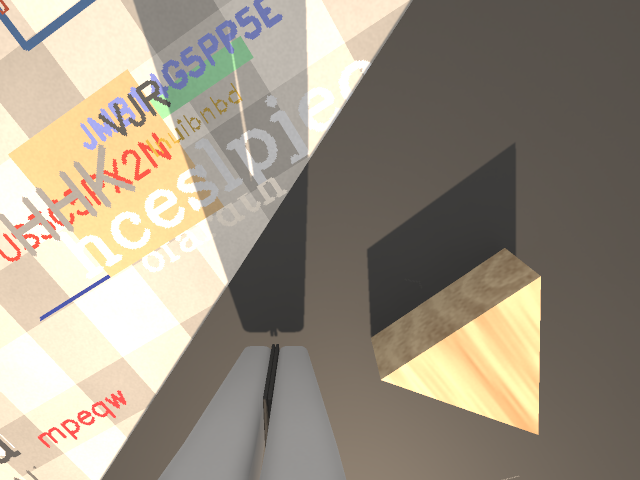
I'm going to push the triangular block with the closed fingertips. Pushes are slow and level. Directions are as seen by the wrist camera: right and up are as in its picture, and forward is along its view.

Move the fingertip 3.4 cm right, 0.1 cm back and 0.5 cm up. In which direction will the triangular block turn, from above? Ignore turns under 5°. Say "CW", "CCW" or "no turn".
no turn
